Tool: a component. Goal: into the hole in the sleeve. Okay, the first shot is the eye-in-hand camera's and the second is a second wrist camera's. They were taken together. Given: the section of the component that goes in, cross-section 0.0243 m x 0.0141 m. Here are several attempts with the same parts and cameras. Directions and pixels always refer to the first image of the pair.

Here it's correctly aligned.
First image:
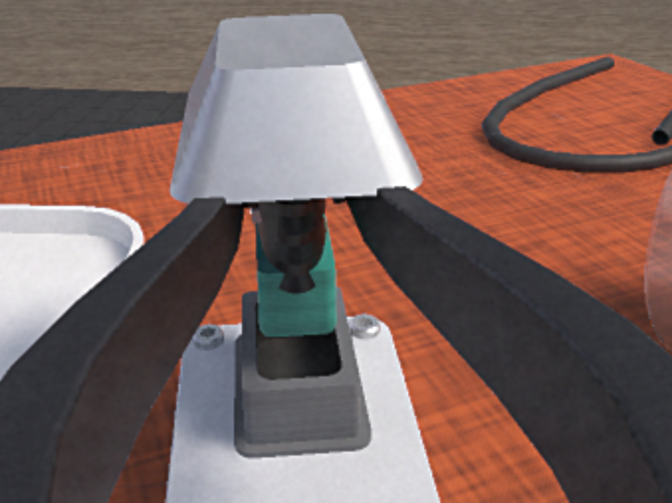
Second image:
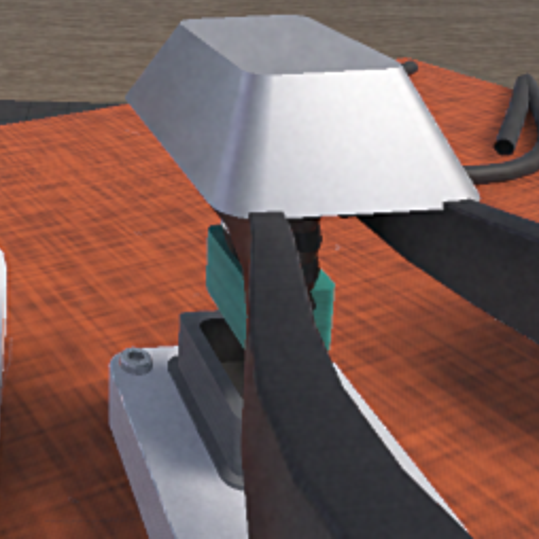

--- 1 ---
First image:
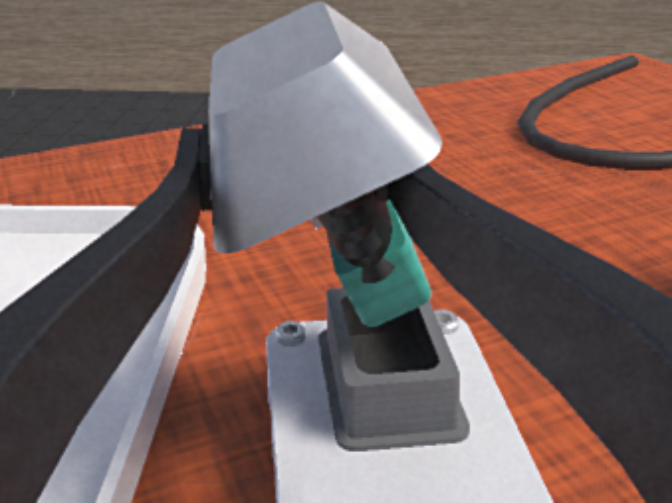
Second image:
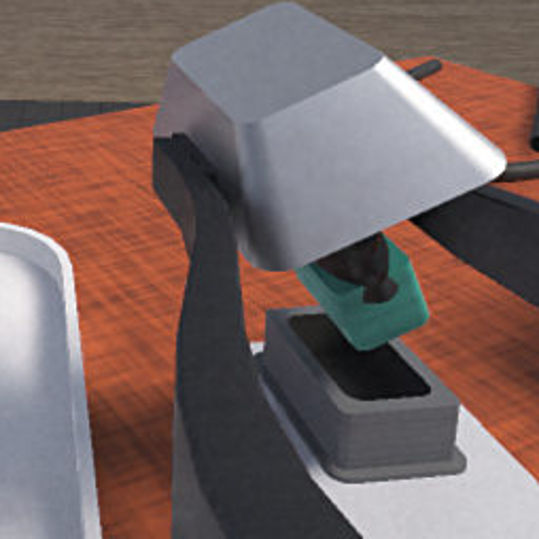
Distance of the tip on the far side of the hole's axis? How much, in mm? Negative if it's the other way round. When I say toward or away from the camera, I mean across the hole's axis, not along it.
0.1
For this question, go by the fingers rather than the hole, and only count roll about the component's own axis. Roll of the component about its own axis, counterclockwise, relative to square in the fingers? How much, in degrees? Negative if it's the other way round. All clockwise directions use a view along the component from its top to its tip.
1
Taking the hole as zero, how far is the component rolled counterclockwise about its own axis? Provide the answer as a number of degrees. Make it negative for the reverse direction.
-1
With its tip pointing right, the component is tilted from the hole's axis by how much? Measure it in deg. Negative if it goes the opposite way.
23
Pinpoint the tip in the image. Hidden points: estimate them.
[388, 278]
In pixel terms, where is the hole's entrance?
[387, 329]

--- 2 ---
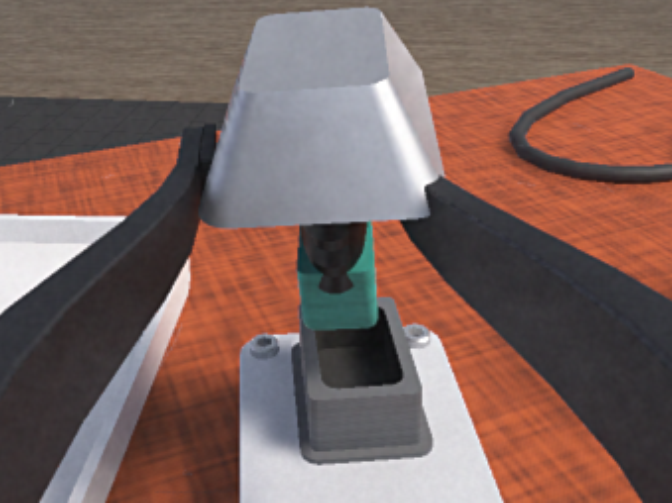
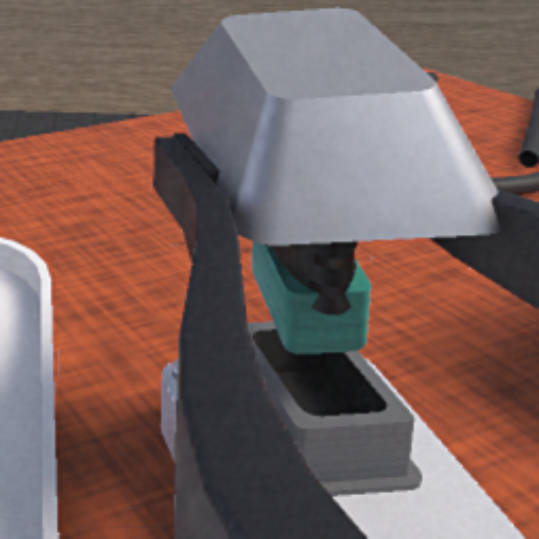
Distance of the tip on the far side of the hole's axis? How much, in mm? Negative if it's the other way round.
-0.3
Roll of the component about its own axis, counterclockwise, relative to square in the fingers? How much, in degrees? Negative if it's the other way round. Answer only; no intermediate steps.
-7
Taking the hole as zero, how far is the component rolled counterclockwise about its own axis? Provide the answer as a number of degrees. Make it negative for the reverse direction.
-7
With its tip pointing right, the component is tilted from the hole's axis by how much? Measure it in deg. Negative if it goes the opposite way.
4
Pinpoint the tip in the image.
[340, 287]
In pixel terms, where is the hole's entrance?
[355, 343]

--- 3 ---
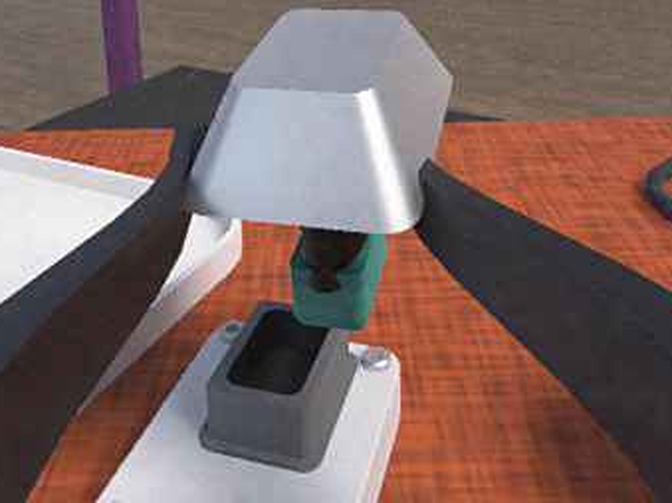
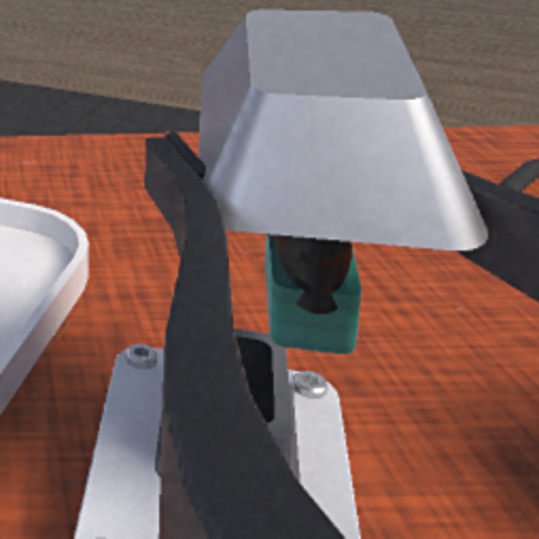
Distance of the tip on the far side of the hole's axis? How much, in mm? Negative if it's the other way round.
-2.3
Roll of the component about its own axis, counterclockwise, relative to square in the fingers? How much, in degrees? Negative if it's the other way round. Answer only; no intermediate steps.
-20
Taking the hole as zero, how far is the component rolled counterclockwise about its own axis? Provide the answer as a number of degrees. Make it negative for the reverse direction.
2
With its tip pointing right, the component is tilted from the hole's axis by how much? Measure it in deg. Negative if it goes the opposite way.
3
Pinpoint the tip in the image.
[343, 286]
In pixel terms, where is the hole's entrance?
[281, 348]

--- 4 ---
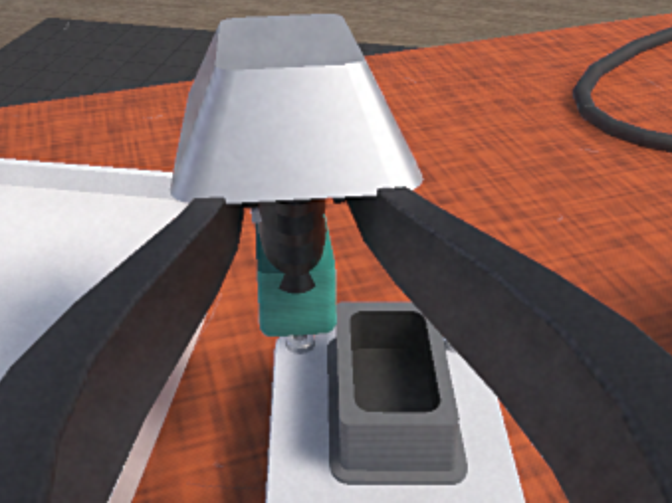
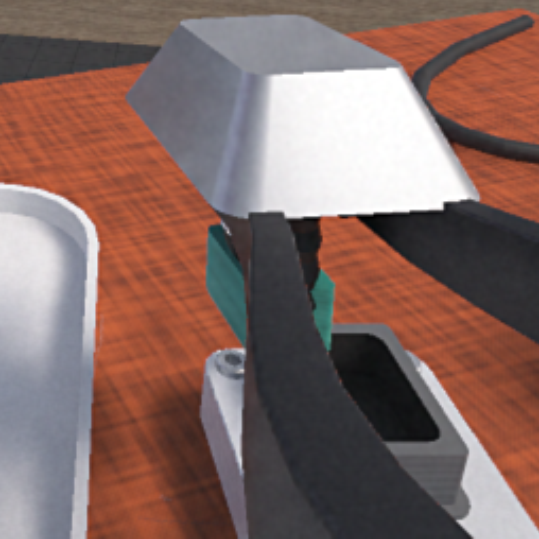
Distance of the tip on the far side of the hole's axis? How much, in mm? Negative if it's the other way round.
2.6
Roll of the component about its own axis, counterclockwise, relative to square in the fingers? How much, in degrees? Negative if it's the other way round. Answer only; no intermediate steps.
0
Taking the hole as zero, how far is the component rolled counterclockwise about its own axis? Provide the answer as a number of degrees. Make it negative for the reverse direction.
5
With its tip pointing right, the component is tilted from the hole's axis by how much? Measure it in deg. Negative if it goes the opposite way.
1
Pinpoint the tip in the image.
[294, 298]
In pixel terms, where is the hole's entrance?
[392, 357]
